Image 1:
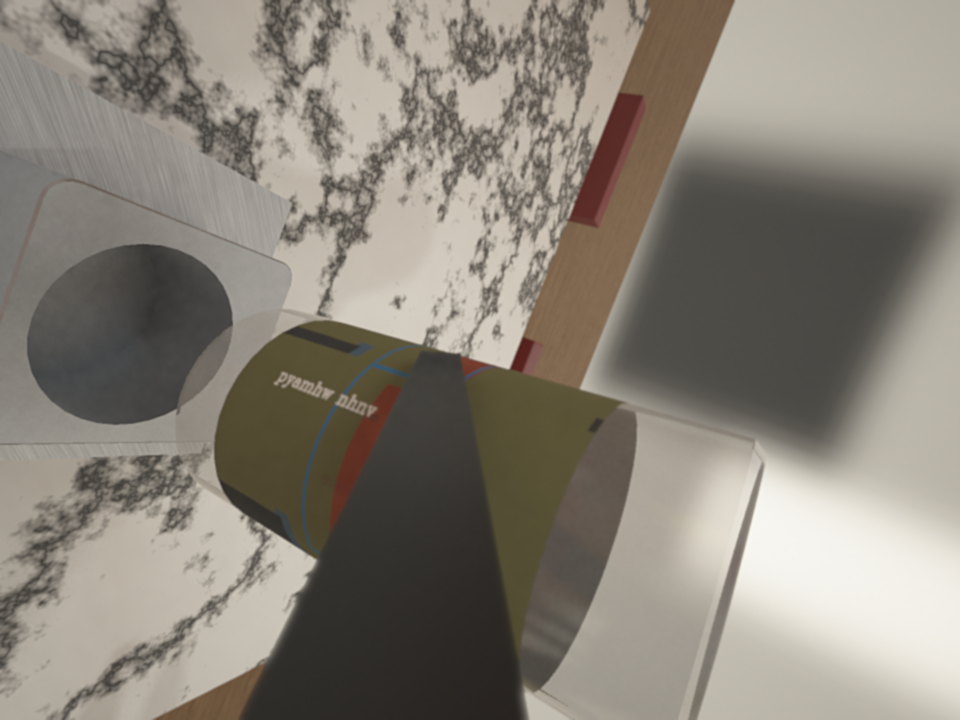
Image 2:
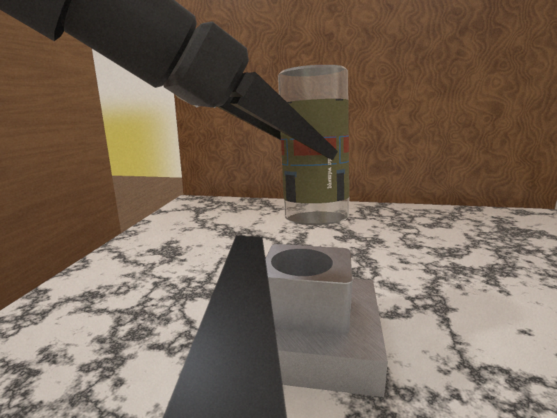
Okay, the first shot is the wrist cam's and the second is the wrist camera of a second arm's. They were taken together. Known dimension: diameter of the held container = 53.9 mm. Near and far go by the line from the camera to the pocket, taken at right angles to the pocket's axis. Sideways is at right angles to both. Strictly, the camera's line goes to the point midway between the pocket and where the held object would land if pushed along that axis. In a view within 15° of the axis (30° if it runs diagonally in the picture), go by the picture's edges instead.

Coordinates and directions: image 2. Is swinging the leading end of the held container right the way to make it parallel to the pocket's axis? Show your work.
Leading end at [316, 217]
50 mm back along its center line: [315, 158]
If it were straight, that would be at [318, 158]
The difference has a component of 3.2 px left
At about 1.25 px/mm, that's 3.2 / 1.25 = 2.6 mm
Its back end leans asin(2.6 / 50) = 3° that way, so its leading end points right
So: No

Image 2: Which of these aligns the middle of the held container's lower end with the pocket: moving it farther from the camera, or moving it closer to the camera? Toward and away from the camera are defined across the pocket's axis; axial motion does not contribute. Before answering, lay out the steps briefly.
Image 2: leading end at [316, 217], pocket at [301, 261]
Image 1: leading end at [271, 402], pocket at [146, 337]
Let g be the gap along the axis, d the offset away from image 2's camera, and s the offset to the right in image 2
s ≈ 12.1 mm
In image 2 it looks 36.7 mm out along the axis: 0.9 g + 0.44 d - 0.01 s = 36.7
In image 1 it looks -1.9 mm across the axis (down is positive): -0.91 d - 0.42 s = -1.9
Solving: g = 42.6 mm, d = -3.5 mm
So: Farther

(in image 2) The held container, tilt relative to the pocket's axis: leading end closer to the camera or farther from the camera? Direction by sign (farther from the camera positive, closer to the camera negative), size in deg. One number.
-6
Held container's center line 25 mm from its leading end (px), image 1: [333, 430]
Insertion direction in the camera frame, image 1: [-0.83, -0.34, 0.44]
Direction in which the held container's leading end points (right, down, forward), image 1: [-0.84, -0.24, 0.49]
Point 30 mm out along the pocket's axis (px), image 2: [302, 229]
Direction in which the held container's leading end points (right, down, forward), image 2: [0.05, 0.98, 0.21]
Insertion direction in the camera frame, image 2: [0.01, 0.95, 0.32]
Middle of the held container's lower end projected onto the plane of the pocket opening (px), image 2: [315, 263]
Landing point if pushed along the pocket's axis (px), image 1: [182, 352]

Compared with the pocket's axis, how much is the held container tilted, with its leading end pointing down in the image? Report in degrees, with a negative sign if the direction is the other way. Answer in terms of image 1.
4

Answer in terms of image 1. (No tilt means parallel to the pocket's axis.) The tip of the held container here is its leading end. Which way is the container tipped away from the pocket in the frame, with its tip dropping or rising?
dropping
